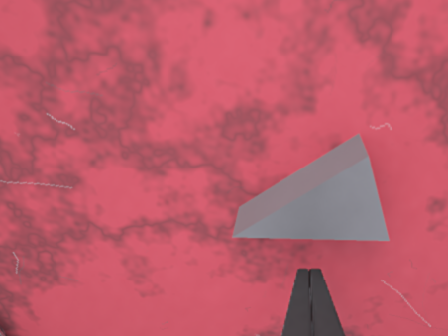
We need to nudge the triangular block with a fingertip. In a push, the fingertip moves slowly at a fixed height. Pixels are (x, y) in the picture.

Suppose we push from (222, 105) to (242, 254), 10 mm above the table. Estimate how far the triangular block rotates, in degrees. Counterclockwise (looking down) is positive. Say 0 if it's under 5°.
24
